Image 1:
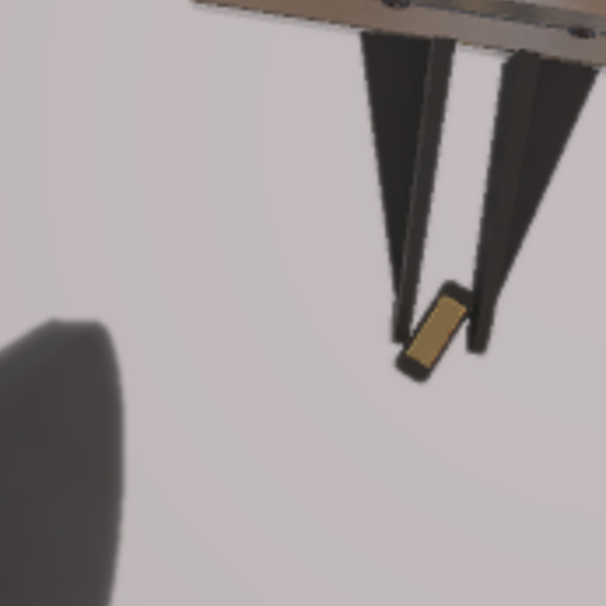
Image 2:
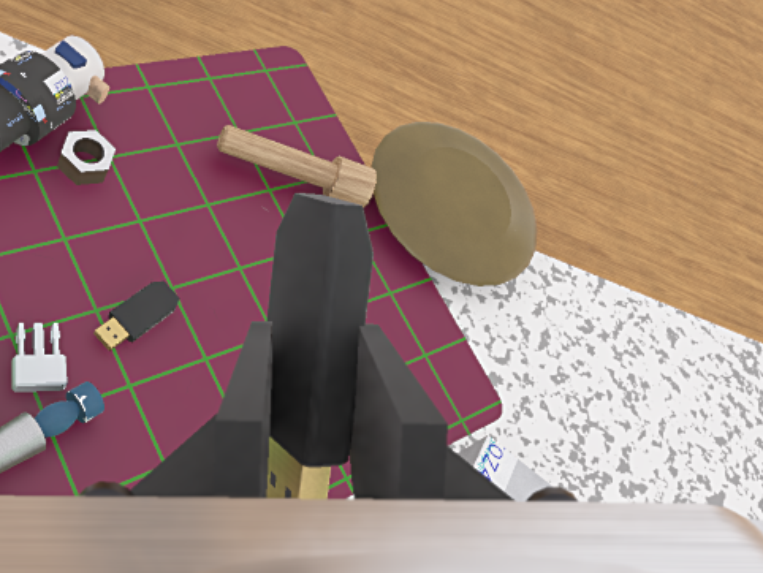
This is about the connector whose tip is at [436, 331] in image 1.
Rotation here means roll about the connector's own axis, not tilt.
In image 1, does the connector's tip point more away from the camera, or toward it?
Toward
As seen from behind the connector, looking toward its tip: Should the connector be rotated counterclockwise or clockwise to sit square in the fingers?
Clockwise
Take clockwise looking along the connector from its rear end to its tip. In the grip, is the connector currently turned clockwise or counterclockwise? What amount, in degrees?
24.3 degrees counterclockwise
